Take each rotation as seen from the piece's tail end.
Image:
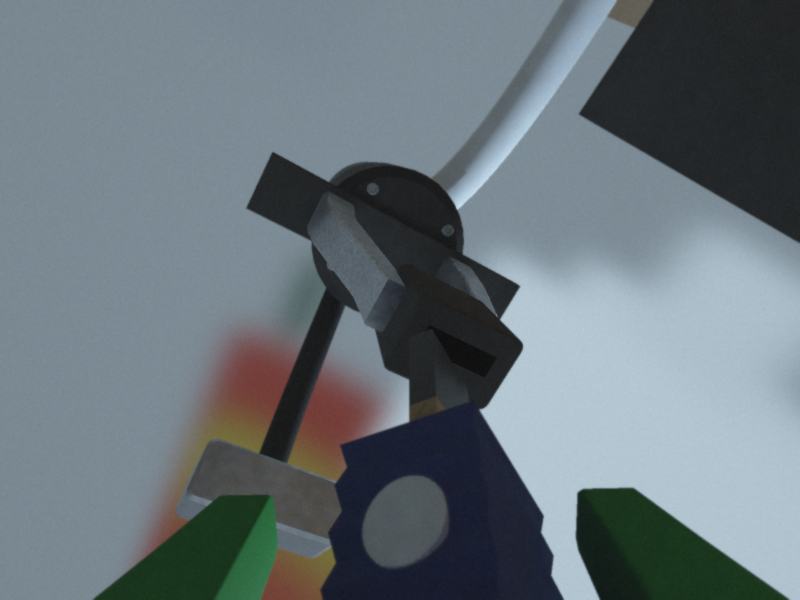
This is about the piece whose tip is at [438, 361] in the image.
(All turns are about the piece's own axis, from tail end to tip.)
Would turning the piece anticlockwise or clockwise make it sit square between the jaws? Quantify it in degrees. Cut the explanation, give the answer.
clockwise, 24°
